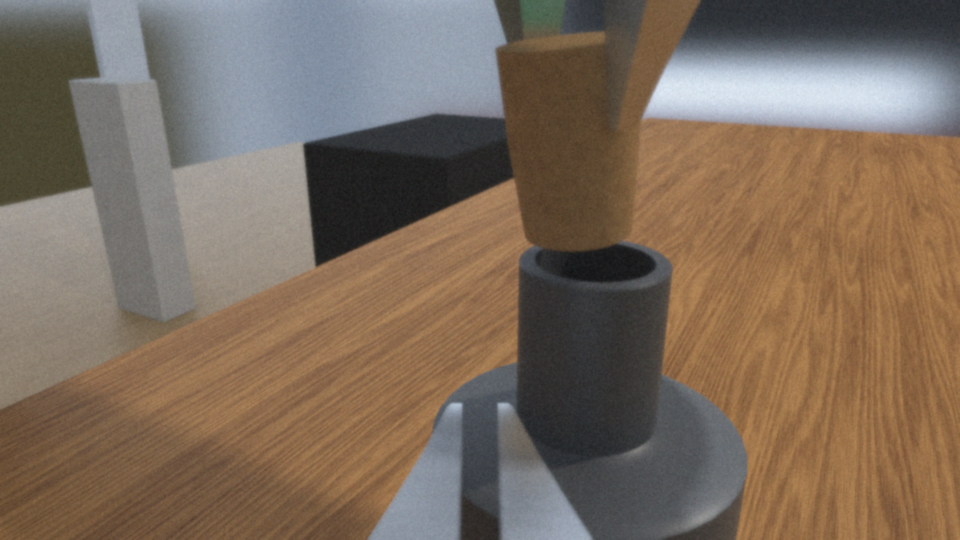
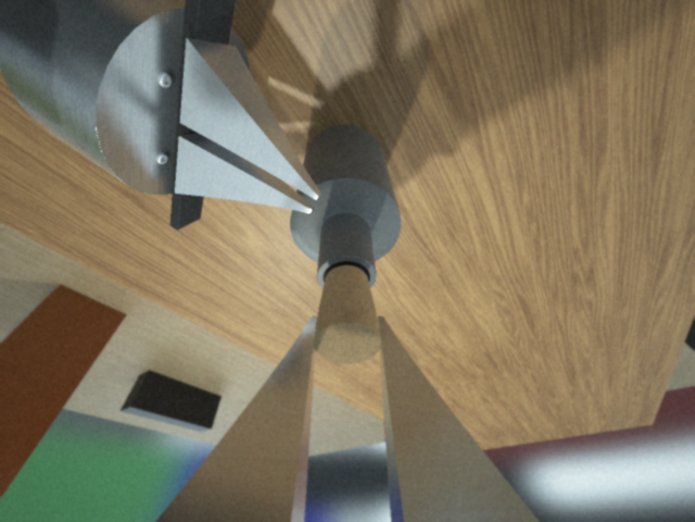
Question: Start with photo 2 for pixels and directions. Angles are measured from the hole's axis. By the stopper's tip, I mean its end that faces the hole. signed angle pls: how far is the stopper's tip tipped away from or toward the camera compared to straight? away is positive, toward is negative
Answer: +7°
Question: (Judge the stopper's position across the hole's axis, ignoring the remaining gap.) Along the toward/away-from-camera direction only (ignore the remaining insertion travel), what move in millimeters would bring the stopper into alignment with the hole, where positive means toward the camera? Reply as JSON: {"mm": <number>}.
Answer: {"mm": -4.6}
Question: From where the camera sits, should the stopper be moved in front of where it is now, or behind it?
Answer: behind
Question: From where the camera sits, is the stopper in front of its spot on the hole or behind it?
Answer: in front
